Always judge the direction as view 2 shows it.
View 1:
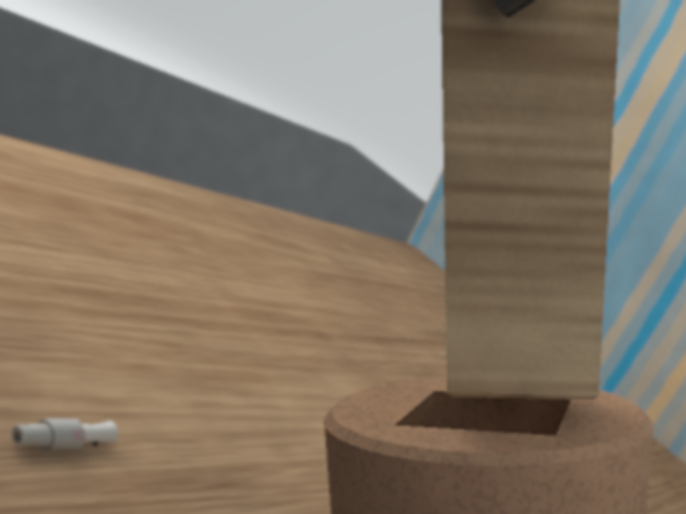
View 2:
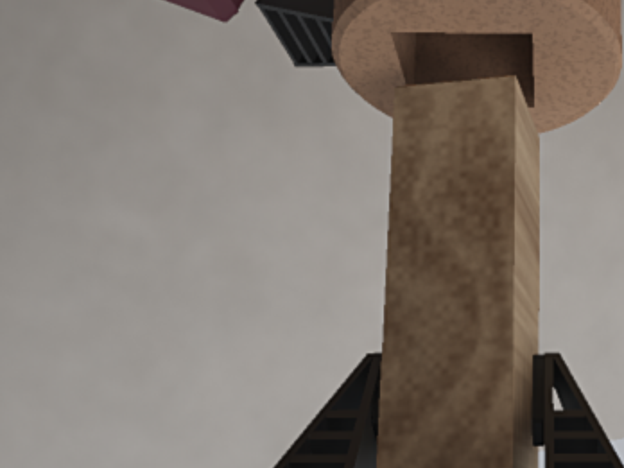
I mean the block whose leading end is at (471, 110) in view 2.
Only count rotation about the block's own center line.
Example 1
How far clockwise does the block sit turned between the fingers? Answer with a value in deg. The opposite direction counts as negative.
-10
